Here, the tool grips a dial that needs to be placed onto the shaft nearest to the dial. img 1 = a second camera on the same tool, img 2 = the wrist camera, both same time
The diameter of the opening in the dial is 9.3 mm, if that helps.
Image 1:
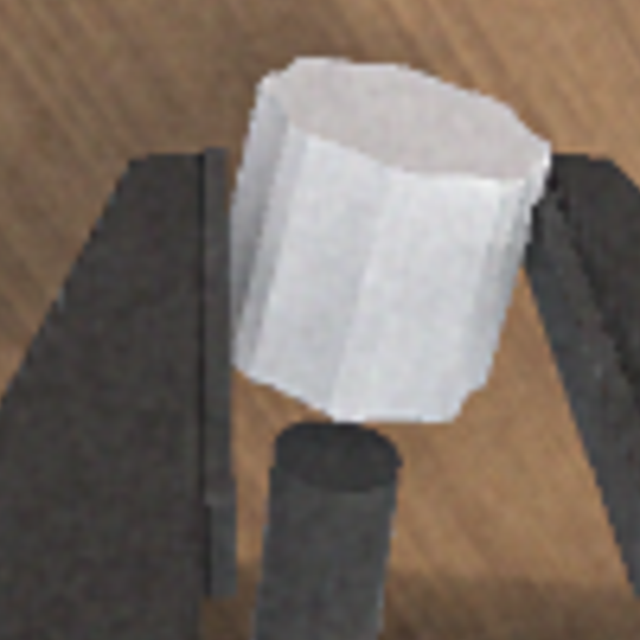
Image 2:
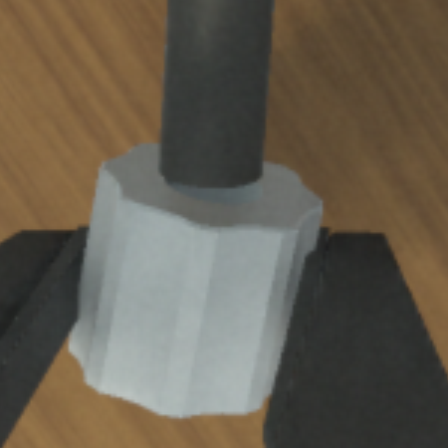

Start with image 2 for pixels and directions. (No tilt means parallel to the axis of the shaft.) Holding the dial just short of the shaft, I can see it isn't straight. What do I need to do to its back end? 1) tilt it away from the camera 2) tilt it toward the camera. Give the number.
2
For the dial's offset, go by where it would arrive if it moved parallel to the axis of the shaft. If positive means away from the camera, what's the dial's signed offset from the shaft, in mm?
+8 mm
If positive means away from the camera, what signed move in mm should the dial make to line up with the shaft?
-8 mm
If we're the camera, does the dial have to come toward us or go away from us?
toward us
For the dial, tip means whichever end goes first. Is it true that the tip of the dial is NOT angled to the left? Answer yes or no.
yes
